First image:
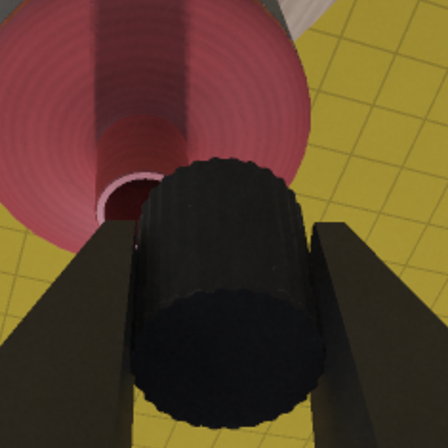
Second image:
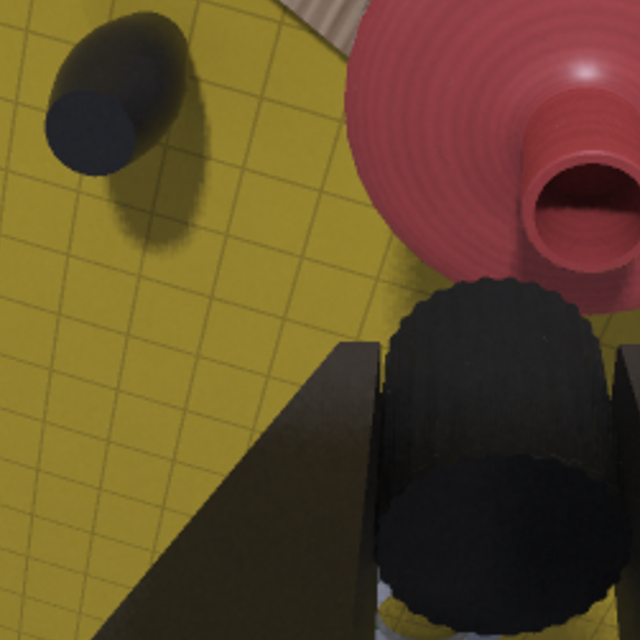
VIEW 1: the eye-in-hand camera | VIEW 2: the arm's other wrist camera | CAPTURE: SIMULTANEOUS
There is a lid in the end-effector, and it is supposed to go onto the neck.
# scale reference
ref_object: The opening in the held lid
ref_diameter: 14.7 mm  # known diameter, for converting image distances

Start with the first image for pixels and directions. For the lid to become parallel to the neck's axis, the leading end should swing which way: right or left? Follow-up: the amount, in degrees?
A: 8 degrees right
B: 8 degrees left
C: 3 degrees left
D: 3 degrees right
C
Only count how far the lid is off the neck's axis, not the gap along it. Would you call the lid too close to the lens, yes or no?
Yes
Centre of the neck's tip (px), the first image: (144, 212)
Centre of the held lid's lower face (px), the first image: (221, 227)
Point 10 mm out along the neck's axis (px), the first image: (146, 257)
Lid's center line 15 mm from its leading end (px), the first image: (225, 308)
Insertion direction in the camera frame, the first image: [-0.05, -0.54, 0.84]
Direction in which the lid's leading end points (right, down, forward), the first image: [0.01, -0.54, 0.84]
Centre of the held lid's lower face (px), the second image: (493, 368)
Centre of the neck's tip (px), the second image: (591, 214)
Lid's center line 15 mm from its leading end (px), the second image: (499, 477)
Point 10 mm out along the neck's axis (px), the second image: (596, 268)
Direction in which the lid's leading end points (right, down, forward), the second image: [0.01, -0.54, 0.84]
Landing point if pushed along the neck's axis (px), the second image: (497, 281)
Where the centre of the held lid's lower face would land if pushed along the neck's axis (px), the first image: (210, 161)
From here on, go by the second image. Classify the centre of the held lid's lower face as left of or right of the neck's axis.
Left
